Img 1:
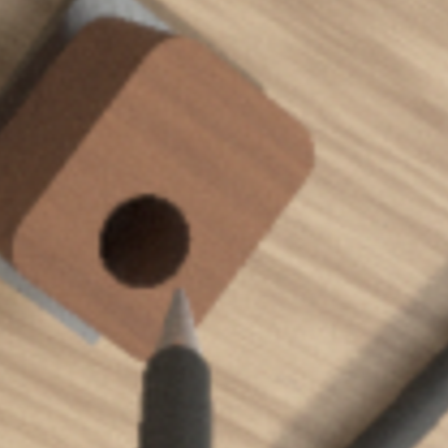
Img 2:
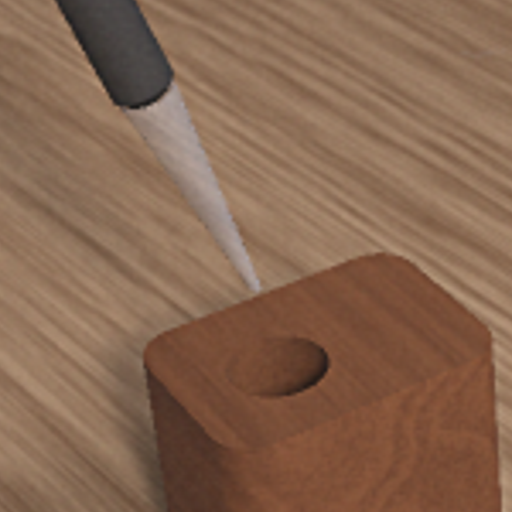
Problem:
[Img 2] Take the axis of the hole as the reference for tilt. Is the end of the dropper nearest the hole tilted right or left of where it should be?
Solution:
right
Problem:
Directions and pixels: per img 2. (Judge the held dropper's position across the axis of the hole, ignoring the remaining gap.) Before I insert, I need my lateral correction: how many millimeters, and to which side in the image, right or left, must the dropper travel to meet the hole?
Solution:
1 mm, right
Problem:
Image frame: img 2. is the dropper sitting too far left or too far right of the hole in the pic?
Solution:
too far left
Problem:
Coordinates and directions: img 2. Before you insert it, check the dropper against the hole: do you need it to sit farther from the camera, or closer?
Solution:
Farther
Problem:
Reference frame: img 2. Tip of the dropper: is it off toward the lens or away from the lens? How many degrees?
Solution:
Toward the lens, 3°
